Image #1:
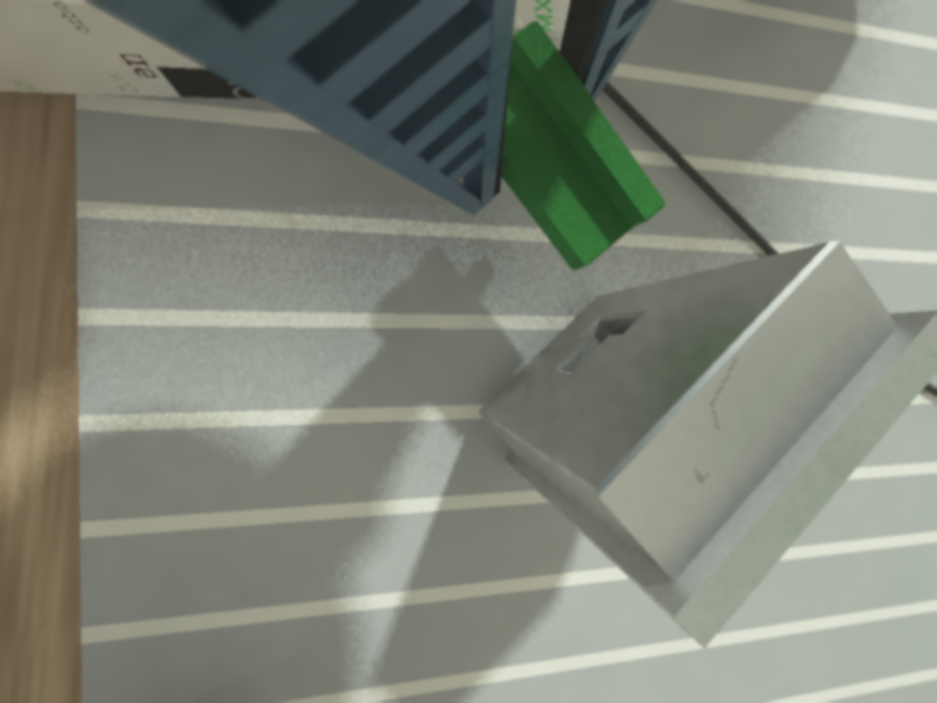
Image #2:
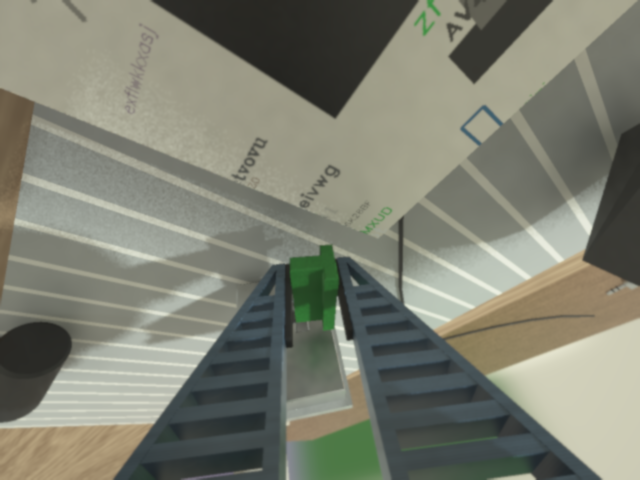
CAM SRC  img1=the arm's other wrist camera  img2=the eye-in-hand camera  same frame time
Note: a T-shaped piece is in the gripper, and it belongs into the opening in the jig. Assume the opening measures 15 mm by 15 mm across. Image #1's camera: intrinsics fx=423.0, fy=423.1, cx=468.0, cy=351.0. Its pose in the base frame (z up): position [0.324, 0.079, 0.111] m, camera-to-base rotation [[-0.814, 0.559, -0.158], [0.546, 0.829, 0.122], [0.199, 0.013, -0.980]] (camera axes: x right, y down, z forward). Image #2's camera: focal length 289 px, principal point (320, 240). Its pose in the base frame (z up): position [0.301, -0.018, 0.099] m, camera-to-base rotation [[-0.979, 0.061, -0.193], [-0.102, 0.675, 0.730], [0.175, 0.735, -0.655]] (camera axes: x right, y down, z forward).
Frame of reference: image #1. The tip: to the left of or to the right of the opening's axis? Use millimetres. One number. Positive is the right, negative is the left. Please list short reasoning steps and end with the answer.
Tip at (611, 243), opening at (591, 342)
Gap along the axis ≈ 12.7 mm
Pushed straight in, it lands at (656, 300)
Its miss has a component of 76.6 px to the right
Scale that way ≈ 5.85 px/mm
Offset = 76.6 / 5.85 = 13.1 mm
Answer: +13.1
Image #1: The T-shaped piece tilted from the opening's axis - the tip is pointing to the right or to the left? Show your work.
Tip at (611, 243)
20 mm back along its center line: (539, 145)
If it were straight, that would be at (536, 147)
The difference has a component of 4.5 px to the right
At about 6.7 px/mm, that's 4.5 / 6.7 = 0.7 mm
Its back end leans asin(0.7 / 20) = 2° that way, so its tip points to the left
Answer: Left
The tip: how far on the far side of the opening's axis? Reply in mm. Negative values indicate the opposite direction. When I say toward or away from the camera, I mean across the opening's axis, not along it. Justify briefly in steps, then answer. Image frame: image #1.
Image #1: tip at (611, 243), opening at (591, 342)
Image #2: tip at (313, 314), opening at (288, 316)
Let g be the gap along the axis, d the offset away from image #1's camera, and s the offset to the right in image #1
s ≈ 13.1 mm
In image #1 it looks 11.1 mm out along the axis: 0.95 g + 0.31 d - 0.03 s = 11.1
In image #2 it looks -2.2 mm out along the axis: 0.46 g + 0.74 d - 0.49 s = -2.2
Solving: g = 12.8 mm, d = -2.3 mm
Answer: -2.3
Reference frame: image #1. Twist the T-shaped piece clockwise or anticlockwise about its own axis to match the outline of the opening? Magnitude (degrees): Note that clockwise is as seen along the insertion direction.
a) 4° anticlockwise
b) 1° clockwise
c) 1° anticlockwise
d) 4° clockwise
a
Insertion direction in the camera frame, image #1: [0.66, 0.74, 0.14]
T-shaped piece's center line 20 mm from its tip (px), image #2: (313, 286)
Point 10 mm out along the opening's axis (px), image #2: (285, 305)
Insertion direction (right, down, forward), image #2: [0.04, 0.66, 0.75]
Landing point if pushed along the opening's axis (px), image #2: (315, 328)
